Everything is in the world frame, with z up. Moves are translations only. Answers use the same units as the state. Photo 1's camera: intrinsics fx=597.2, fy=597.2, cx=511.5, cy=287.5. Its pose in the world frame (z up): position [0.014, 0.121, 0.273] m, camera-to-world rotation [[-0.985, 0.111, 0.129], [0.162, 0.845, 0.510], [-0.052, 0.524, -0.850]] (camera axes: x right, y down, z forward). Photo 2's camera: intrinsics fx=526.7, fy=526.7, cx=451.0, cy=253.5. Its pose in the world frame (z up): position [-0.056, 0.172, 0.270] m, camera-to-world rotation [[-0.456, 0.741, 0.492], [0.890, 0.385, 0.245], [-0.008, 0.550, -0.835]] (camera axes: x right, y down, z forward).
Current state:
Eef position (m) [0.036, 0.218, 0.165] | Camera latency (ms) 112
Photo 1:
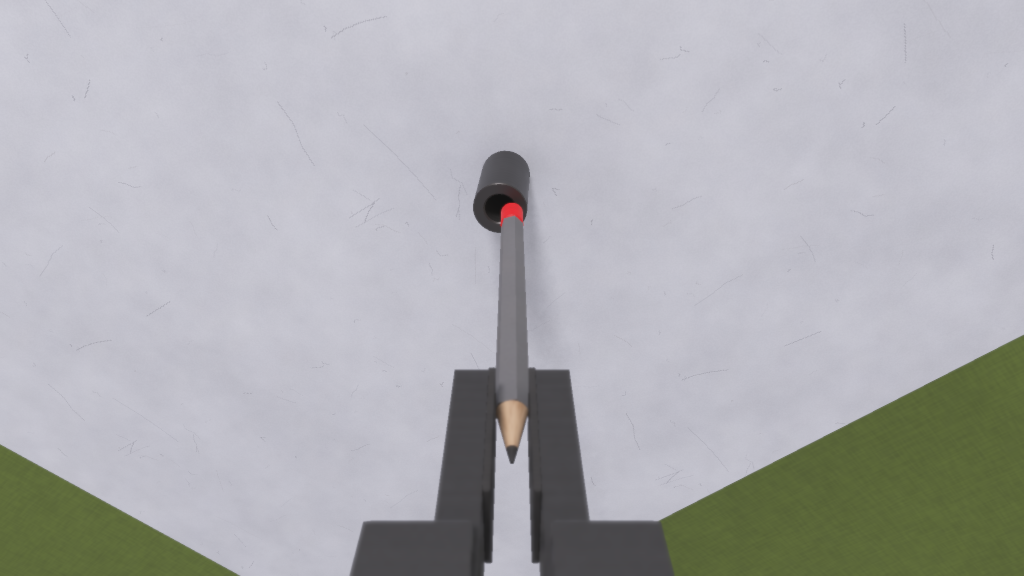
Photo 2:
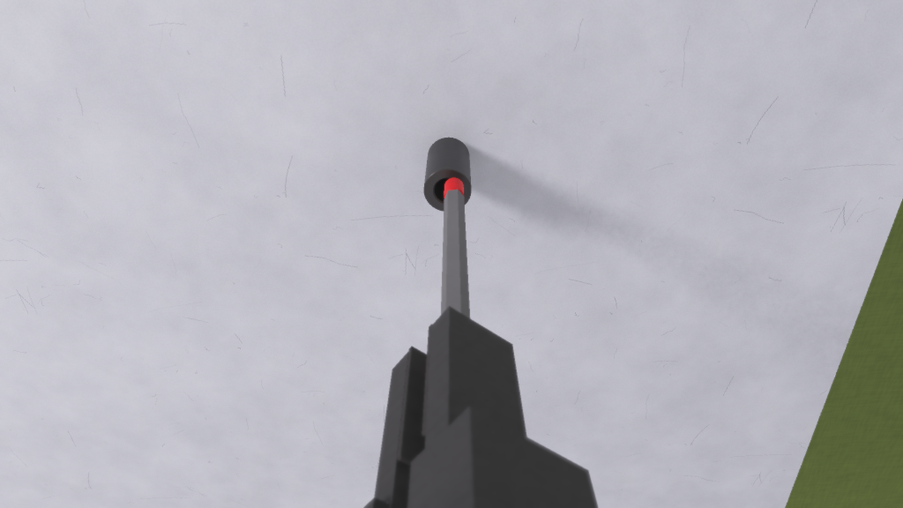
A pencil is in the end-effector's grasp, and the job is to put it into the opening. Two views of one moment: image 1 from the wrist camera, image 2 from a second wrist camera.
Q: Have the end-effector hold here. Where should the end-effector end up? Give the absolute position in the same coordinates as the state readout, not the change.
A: [0.036, 0.218, 0.165]

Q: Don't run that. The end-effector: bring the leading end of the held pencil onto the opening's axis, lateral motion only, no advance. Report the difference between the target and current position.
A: [0.005, -0.001, 0.000]
